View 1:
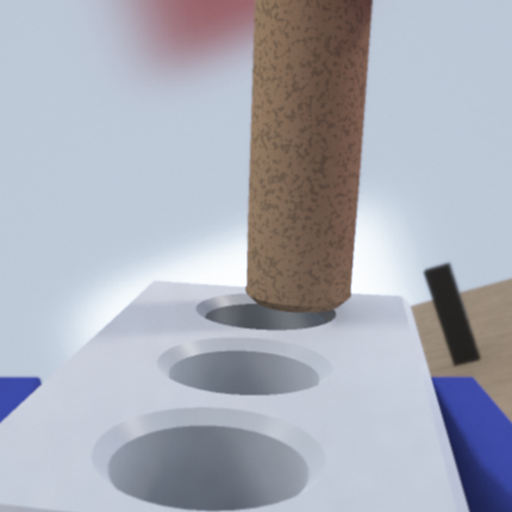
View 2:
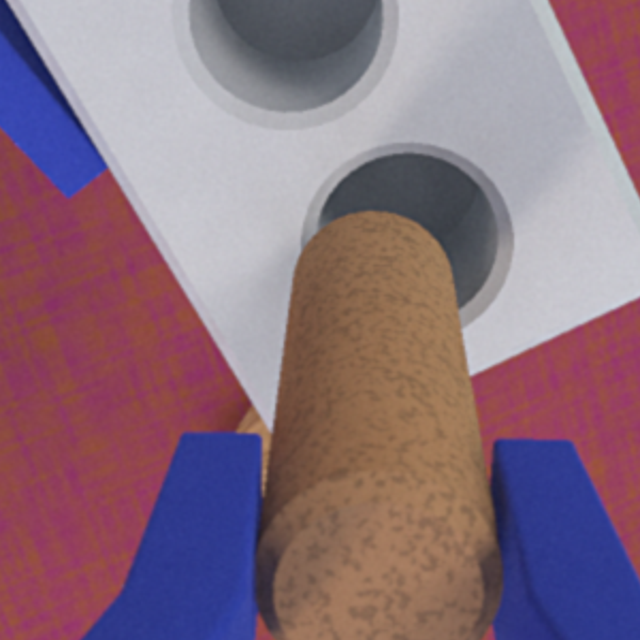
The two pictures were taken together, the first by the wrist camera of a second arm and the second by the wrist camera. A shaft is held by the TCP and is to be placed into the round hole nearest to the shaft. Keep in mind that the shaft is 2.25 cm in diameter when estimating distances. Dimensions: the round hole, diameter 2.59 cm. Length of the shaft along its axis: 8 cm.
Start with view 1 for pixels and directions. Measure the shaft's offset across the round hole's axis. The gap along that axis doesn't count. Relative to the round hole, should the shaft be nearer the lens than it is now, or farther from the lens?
Nearer
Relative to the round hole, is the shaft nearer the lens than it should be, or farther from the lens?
Farther
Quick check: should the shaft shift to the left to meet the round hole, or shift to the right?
It should shift to the left.
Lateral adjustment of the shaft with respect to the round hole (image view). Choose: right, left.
Left
